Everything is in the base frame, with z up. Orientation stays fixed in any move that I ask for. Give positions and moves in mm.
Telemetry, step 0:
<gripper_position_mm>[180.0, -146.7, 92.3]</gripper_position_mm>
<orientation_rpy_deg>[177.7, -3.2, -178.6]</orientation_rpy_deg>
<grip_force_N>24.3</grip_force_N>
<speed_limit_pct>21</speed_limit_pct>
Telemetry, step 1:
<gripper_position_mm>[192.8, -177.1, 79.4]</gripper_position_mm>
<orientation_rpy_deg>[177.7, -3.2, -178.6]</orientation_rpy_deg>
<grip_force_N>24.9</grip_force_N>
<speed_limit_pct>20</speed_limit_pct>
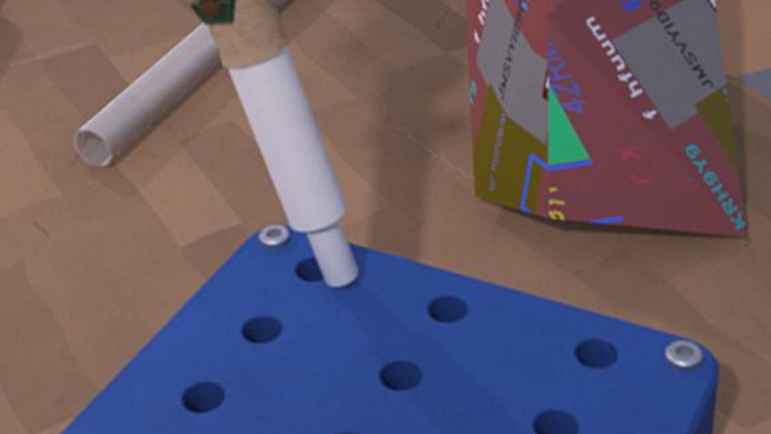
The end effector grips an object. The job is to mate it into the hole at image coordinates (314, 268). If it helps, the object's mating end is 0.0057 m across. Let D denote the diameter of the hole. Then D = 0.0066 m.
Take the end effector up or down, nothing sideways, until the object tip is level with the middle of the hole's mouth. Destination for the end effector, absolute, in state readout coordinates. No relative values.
[192.8, -177.1, 77.7]
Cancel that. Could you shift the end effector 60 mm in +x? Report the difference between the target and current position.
[60.0, 0.0, 0.0]
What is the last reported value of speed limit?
20%
